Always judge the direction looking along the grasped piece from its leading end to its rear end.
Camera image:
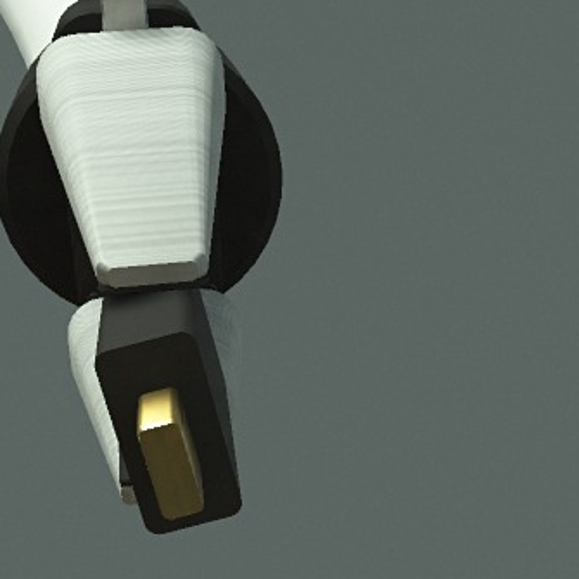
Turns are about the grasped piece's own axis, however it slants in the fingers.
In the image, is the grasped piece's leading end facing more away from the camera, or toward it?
Toward

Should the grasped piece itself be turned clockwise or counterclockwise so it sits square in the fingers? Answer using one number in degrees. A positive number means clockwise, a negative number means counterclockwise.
11
